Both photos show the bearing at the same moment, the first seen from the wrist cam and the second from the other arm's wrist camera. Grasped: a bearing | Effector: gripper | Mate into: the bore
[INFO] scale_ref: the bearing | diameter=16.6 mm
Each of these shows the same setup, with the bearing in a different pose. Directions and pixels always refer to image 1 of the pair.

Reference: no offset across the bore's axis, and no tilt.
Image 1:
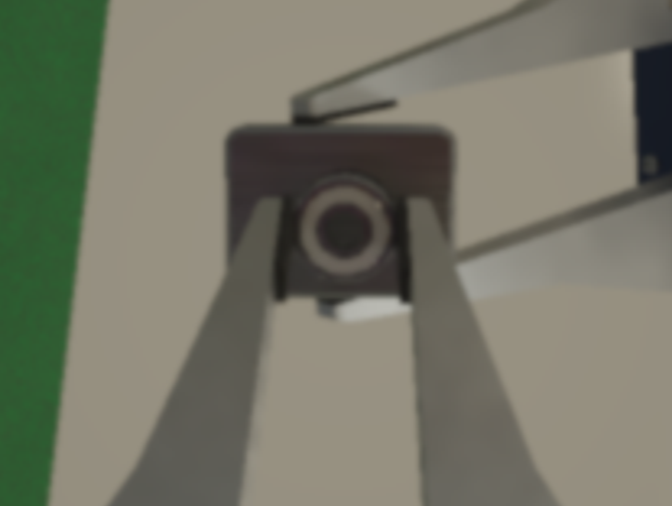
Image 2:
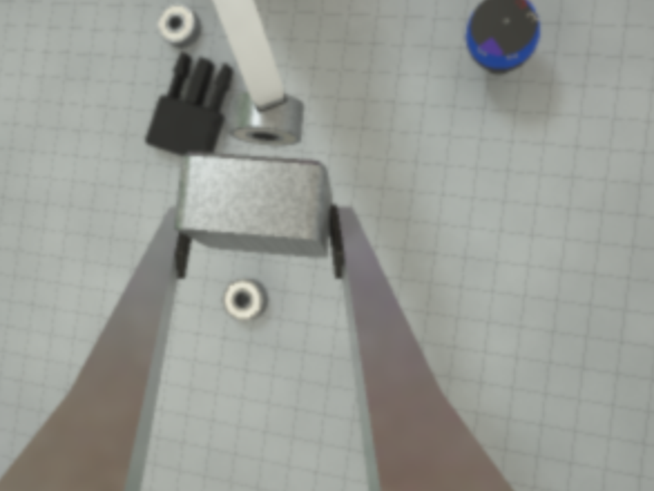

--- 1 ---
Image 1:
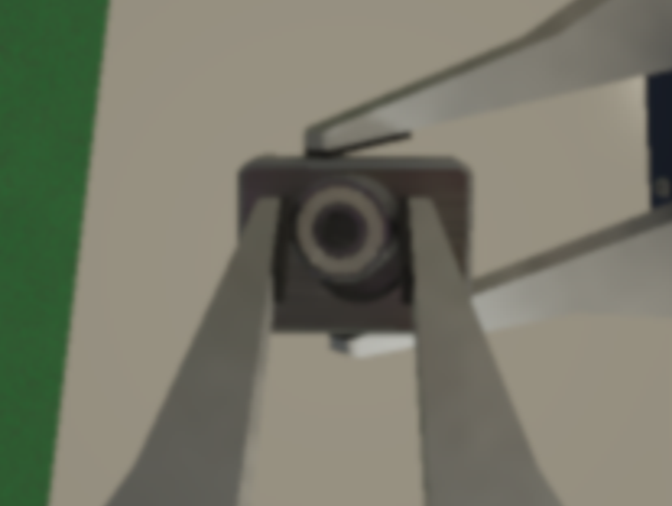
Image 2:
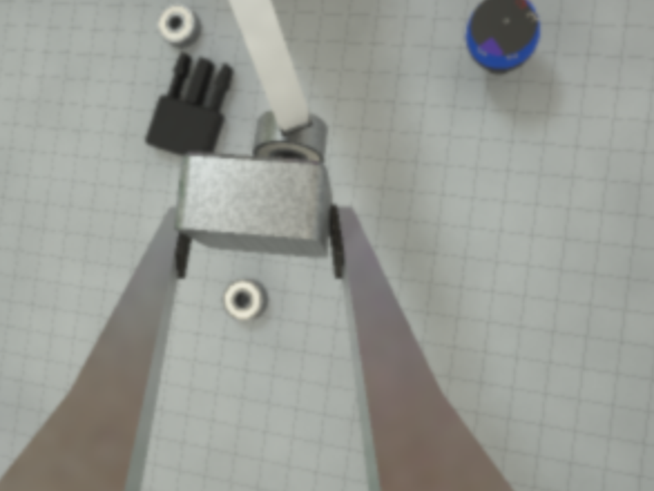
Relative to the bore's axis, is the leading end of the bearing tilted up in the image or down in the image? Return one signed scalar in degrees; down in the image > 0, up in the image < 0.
0
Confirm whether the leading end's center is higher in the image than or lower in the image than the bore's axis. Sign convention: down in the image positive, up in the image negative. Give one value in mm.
-6
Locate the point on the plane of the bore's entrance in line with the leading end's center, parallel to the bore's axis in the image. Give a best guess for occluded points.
(351, 221)
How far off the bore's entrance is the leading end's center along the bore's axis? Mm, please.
5 mm

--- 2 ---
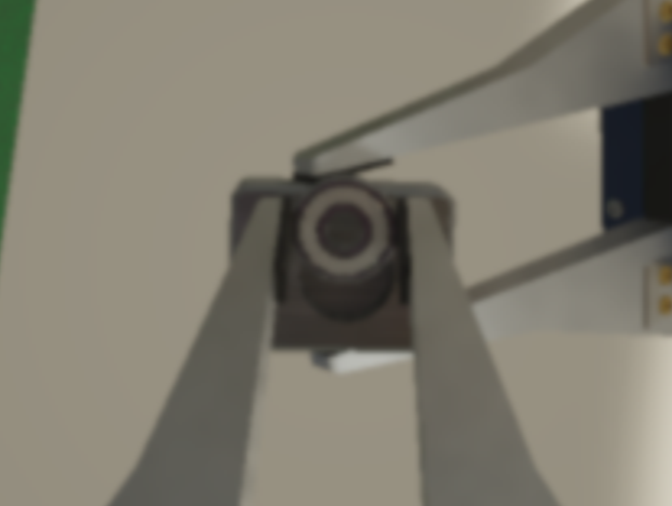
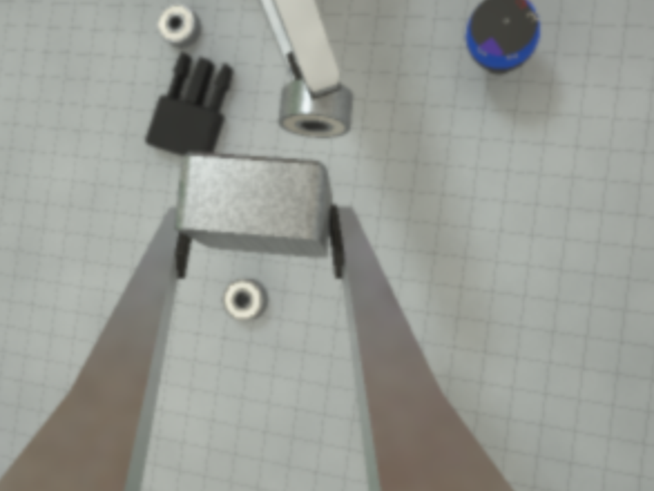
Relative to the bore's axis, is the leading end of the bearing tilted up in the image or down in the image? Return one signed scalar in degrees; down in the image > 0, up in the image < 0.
0
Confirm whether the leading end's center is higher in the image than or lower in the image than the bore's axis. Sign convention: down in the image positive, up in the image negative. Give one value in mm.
-11
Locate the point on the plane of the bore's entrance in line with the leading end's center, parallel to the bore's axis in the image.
(341, 215)
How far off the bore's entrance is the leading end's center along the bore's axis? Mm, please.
12 mm

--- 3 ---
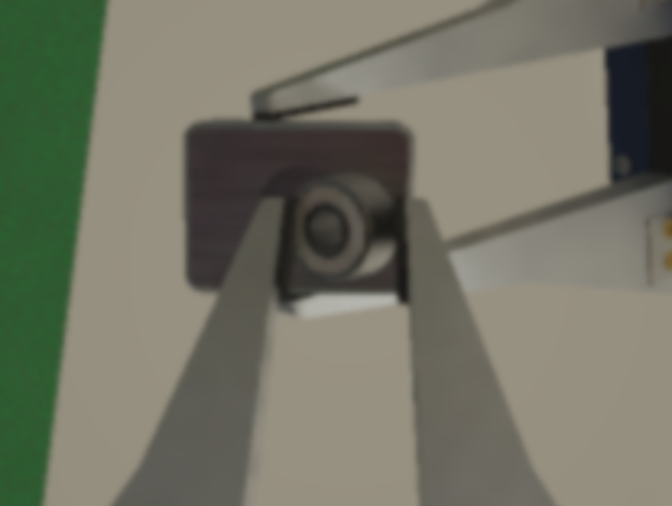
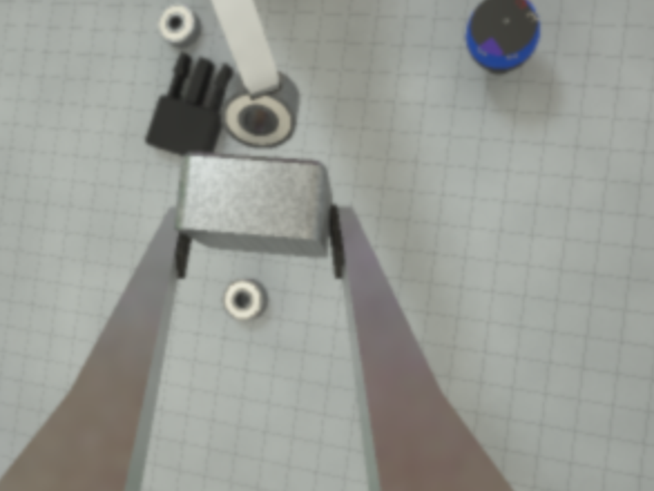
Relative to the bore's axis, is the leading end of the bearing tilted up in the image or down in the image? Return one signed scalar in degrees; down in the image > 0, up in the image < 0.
0
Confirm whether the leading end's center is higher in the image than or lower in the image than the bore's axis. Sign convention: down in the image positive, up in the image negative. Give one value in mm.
1
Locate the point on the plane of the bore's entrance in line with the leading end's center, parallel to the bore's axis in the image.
(355, 217)
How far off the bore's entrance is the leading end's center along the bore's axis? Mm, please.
10 mm

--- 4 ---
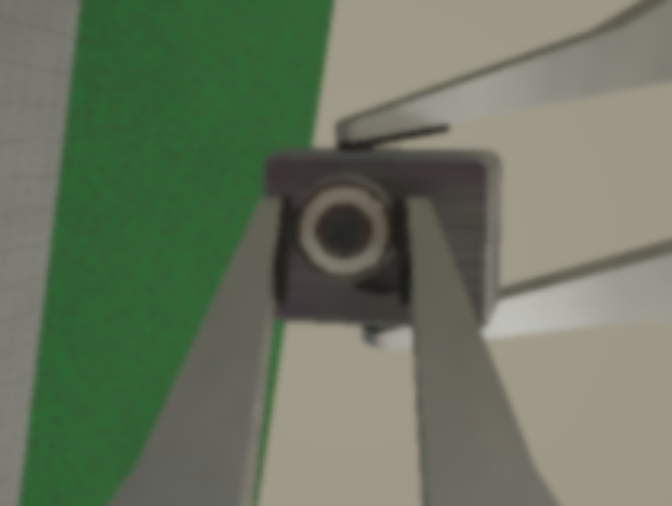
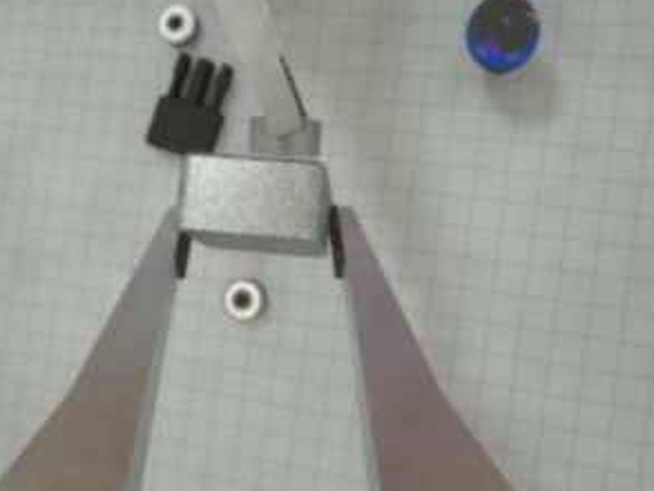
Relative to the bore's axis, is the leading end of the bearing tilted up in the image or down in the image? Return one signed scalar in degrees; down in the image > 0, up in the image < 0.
-1
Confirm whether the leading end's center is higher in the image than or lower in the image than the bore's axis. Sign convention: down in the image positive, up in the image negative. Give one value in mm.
-4
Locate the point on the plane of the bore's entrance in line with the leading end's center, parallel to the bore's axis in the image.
(353, 220)
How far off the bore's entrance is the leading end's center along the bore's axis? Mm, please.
6 mm

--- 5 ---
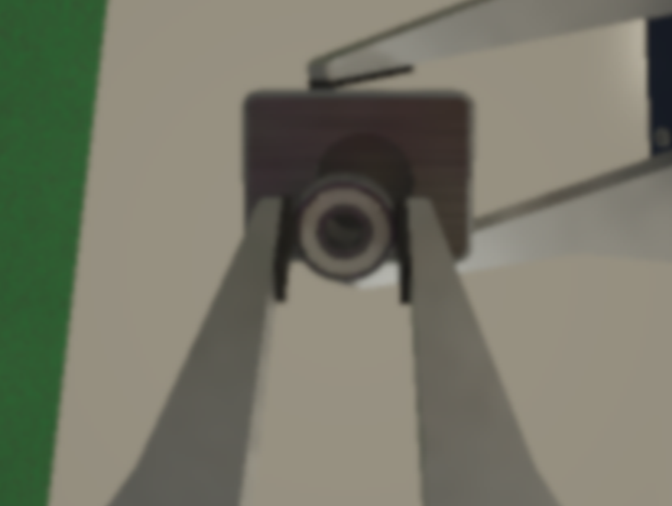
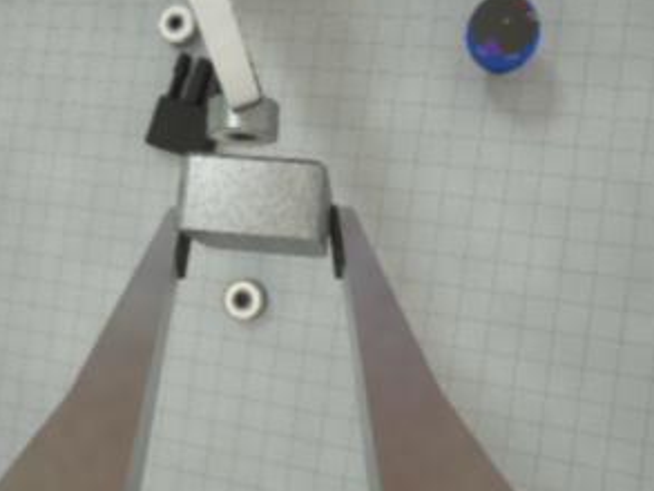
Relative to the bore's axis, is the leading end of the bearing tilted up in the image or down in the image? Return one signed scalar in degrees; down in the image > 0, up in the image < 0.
-2
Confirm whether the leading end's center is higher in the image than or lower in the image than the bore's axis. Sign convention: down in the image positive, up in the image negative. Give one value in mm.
6
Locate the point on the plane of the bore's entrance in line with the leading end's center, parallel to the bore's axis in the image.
(346, 215)
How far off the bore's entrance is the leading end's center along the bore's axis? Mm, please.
9 mm
